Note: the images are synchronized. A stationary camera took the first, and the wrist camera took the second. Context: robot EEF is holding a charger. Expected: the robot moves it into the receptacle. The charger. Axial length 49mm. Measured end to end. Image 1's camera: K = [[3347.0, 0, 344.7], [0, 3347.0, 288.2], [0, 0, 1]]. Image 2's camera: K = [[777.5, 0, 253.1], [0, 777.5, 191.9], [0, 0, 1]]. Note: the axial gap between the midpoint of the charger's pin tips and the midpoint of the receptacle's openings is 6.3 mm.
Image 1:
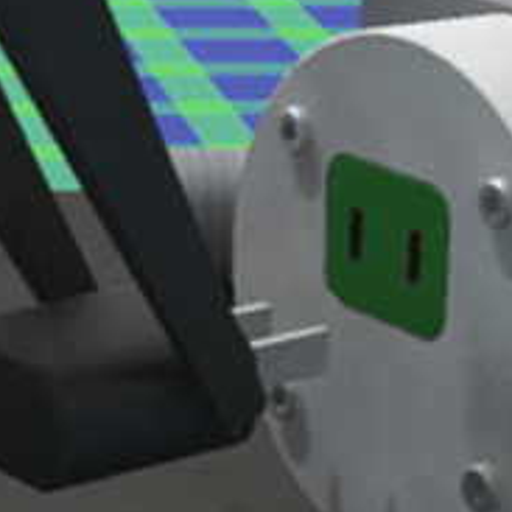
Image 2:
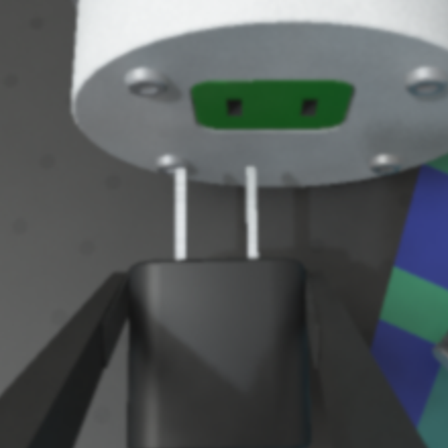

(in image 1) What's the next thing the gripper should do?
Swing the charger's back end 2° up in the image, pivoting on its leading end. Move the charger 1.00 cm up in the image and 1.44 cm closer to the camera. Then slide it straight in.
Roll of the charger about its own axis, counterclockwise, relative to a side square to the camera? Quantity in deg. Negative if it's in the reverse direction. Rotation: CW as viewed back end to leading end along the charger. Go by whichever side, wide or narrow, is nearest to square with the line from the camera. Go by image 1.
-23
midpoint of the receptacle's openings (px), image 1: (384, 246)
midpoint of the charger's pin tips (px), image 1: (298, 337)
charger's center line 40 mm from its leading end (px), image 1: (52, 394)
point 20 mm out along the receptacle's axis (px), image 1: (264, 266)
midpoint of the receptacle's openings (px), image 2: (271, 107)
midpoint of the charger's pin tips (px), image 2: (216, 170)
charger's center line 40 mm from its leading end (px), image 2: (218, 394)
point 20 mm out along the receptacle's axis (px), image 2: (273, 221)
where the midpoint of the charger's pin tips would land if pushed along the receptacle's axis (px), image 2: (216, 138)
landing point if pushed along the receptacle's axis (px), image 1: (335, 330)
